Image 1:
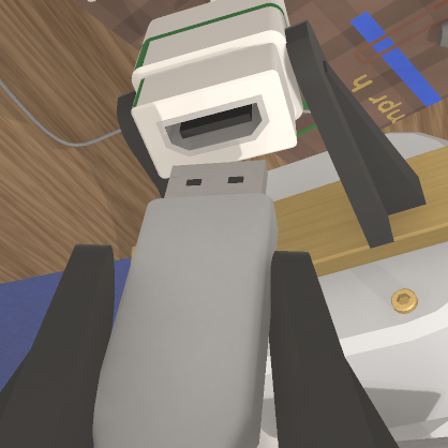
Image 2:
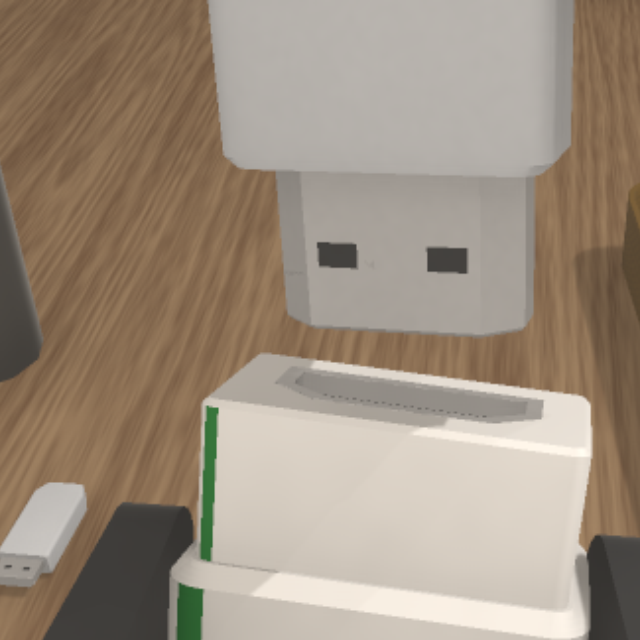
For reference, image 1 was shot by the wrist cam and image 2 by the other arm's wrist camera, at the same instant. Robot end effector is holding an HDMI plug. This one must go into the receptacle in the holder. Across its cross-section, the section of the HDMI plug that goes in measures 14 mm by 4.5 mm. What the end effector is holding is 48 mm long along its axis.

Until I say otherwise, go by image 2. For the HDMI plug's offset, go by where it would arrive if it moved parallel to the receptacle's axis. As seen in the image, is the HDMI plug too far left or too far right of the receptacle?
Too far left

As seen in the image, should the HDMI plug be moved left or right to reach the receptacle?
Right

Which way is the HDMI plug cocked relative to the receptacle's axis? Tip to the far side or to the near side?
Far side

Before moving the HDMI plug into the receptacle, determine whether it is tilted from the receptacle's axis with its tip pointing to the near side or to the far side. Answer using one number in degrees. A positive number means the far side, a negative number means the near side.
5

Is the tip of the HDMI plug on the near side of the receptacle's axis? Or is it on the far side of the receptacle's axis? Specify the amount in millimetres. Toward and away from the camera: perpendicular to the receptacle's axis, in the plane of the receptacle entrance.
4 mm to the near side

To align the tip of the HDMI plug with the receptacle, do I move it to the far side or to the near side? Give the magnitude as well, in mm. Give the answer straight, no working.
4 mm to the far side

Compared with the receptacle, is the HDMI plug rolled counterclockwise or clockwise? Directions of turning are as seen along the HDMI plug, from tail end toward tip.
Clockwise

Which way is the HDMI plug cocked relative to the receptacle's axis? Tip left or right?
Right

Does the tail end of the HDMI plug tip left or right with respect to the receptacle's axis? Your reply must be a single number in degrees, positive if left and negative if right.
8
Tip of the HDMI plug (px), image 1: (221, 173)
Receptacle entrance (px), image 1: (215, 129)
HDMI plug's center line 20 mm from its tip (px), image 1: (202, 275)
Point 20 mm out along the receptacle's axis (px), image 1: (207, 207)
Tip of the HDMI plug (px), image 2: (406, 322)
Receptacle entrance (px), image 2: (410, 396)
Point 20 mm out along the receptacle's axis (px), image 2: (444, 54)
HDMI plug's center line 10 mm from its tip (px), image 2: (399, 141)
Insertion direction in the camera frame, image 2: [-0.12, 0.93, 0.35]
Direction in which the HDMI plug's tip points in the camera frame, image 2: [0.01, 0.90, 0.44]
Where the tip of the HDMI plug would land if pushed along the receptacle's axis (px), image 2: (397, 415)
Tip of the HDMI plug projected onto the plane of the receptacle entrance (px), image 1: (222, 153)

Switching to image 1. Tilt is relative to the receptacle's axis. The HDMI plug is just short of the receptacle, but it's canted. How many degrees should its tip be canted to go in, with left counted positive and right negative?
+4°

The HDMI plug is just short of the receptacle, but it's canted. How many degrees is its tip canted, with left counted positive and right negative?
-4°
